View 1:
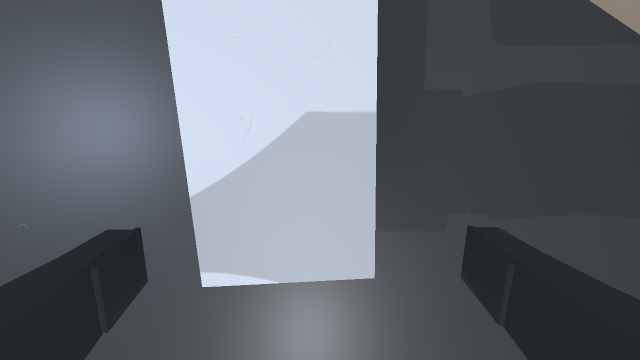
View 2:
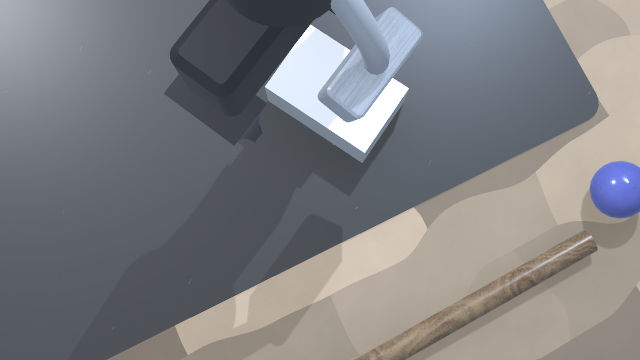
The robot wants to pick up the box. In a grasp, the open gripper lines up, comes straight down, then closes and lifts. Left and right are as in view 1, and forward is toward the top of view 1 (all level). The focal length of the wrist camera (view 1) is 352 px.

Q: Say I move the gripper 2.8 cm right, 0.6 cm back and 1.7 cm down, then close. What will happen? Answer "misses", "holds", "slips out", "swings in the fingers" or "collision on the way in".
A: collision on the way in
